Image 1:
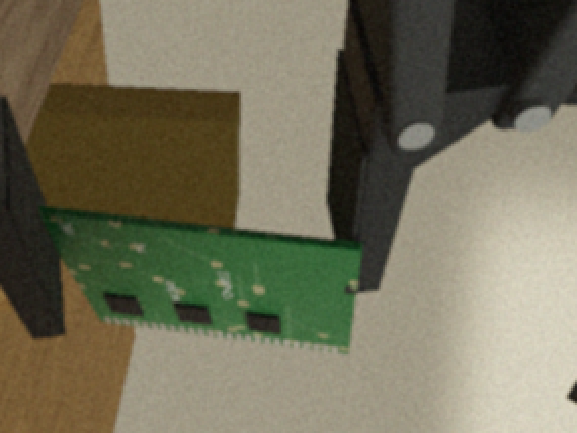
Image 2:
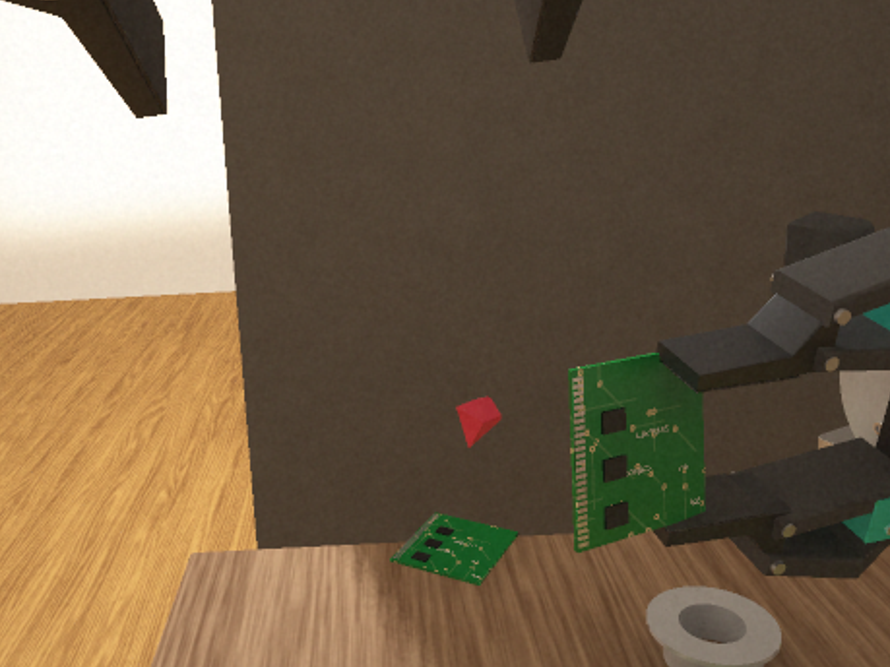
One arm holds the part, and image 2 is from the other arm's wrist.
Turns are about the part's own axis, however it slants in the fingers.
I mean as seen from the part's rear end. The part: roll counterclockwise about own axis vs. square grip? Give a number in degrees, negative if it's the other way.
-18
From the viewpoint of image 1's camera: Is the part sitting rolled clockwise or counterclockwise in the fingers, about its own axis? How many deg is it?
Clockwise, 18 degrees
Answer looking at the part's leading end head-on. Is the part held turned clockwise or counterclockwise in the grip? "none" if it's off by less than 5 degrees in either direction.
Counterclockwise
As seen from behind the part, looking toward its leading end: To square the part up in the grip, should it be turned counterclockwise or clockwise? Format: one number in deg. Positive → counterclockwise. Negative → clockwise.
18
